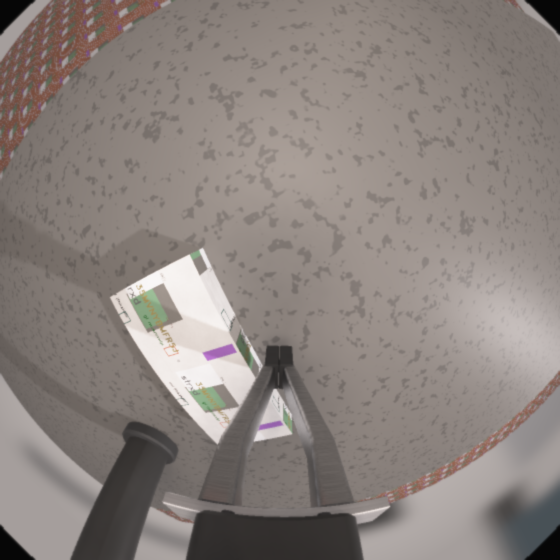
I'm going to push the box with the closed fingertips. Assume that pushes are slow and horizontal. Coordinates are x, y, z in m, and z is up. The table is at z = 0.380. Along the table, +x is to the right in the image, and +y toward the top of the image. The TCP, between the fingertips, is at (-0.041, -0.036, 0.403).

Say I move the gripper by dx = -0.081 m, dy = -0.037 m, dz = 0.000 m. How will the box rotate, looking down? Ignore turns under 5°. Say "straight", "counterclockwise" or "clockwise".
clockwise
